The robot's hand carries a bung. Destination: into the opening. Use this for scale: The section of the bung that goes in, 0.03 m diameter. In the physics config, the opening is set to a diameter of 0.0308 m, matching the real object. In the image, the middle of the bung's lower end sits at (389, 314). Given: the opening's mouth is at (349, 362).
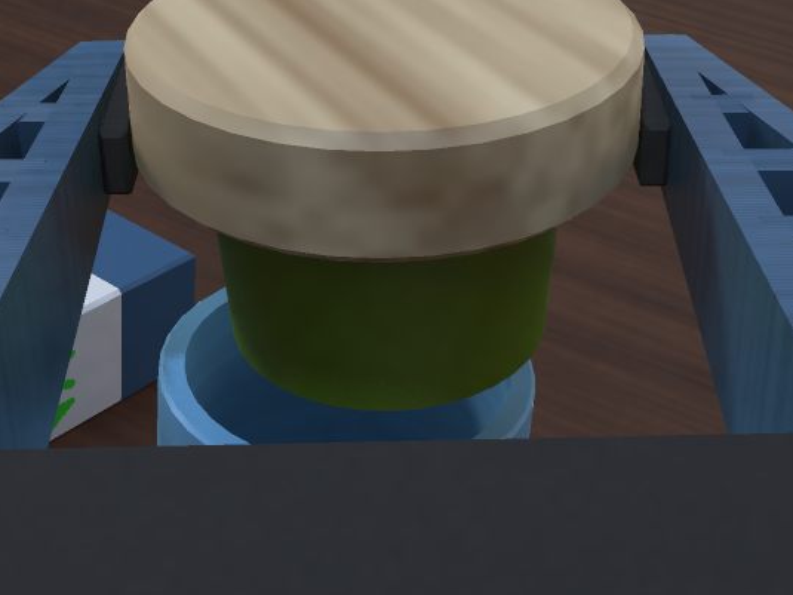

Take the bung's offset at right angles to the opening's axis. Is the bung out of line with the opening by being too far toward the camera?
Yes

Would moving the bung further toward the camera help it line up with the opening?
No

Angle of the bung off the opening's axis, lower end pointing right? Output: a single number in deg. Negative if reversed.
5

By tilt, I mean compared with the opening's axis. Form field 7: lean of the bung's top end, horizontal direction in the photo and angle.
Left, 5°

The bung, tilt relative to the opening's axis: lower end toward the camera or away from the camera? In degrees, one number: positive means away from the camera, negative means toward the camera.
1
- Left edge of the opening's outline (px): (186, 349)
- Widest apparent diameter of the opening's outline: 327 px
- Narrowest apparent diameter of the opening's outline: 190 px
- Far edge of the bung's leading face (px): (394, 234)
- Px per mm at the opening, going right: 10.6
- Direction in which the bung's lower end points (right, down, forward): [-0.01, 0.90, 0.43]
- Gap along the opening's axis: 8.8 mm
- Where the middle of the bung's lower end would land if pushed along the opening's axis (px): (381, 395)
